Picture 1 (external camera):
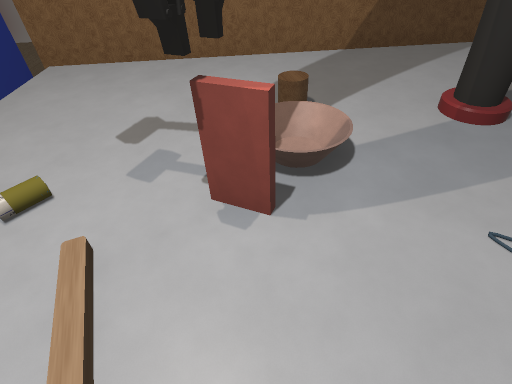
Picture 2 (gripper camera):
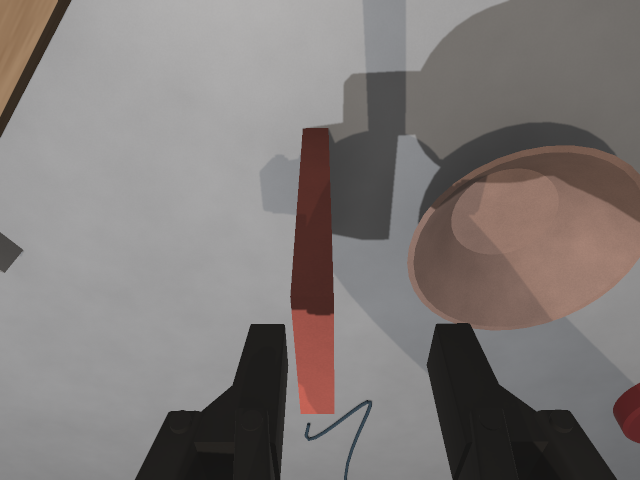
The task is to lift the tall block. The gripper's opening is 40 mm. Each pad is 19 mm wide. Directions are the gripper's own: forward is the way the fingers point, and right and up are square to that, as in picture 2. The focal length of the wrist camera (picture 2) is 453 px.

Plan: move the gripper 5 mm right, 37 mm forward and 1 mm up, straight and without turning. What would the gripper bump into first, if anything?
The tall block
